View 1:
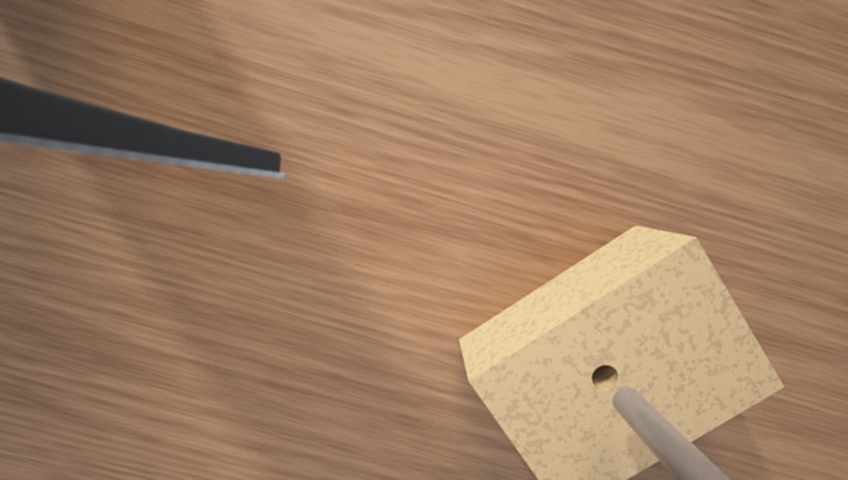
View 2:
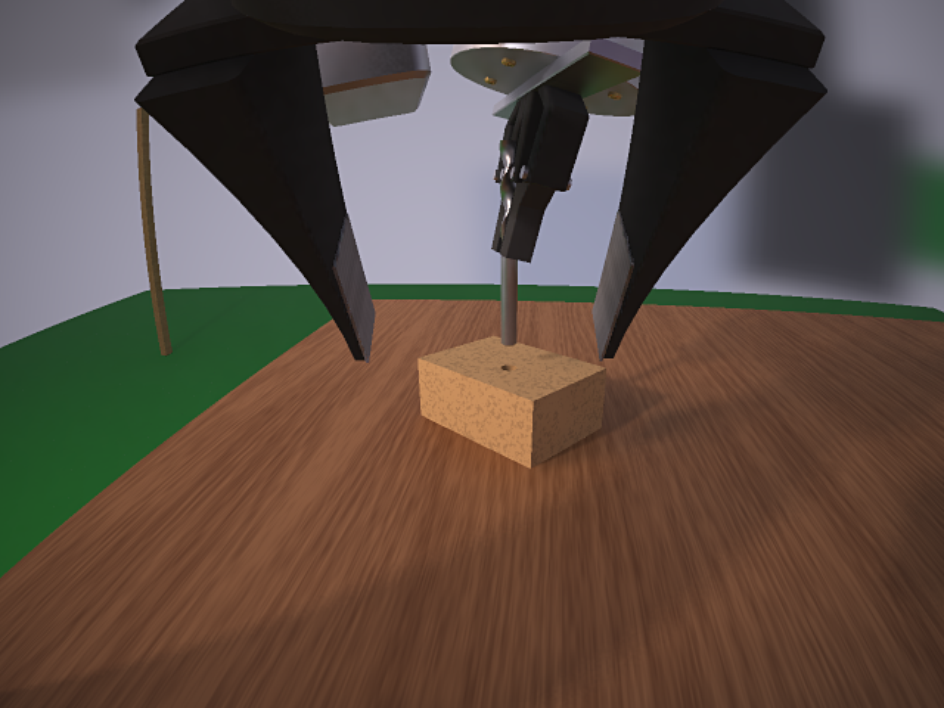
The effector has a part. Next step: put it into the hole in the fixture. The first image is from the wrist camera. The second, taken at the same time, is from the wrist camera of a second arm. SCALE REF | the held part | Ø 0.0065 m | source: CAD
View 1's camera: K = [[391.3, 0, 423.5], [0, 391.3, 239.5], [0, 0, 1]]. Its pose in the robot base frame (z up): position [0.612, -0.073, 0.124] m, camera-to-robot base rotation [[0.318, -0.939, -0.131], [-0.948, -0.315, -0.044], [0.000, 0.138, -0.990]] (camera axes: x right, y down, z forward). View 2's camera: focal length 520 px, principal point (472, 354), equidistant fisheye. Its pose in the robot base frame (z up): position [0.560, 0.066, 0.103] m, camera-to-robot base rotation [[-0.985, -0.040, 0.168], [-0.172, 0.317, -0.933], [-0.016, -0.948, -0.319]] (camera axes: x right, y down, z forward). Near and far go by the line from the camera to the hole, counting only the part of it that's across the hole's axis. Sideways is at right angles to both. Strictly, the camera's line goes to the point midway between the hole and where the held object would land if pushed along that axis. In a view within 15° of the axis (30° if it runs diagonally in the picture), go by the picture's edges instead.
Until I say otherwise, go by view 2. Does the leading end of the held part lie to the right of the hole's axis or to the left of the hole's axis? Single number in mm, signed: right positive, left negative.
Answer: 0.0
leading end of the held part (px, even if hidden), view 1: (625, 398)
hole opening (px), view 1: (604, 377)
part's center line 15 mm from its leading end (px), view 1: (665, 441)
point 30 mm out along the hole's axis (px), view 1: (681, 459)
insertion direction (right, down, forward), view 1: [0.00, -0.14, 0.99]
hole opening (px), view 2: (508, 367)
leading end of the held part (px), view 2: (509, 344)
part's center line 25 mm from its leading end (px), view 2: (509, 282)
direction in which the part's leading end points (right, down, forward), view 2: [0.02, 0.95, 0.32]
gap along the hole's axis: 10.1 mm
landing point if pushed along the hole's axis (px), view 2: (508, 367)
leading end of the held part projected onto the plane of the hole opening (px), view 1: (604, 377)

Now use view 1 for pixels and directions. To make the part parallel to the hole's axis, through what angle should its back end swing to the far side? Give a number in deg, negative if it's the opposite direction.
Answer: 0
